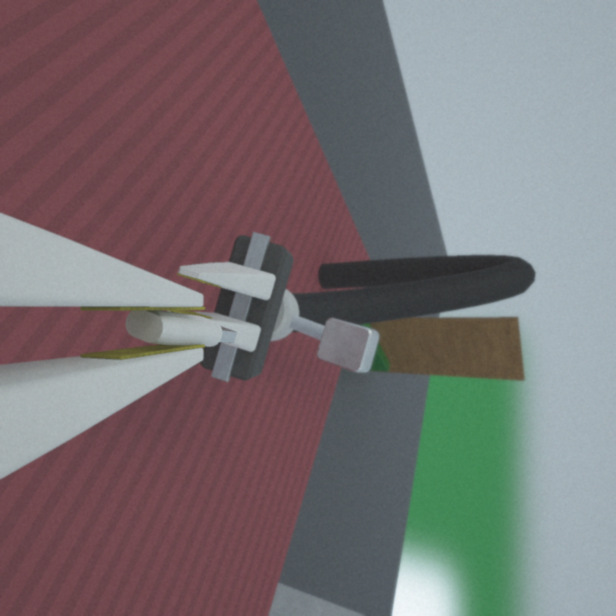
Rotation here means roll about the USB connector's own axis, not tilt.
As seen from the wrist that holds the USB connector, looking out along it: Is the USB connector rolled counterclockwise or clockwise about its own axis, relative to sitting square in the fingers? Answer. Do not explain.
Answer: Clockwise

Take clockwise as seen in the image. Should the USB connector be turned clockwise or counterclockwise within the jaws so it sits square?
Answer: Counterclockwise

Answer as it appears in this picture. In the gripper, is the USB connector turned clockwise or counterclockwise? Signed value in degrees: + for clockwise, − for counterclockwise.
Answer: 17

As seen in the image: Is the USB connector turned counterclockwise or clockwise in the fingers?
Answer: Clockwise
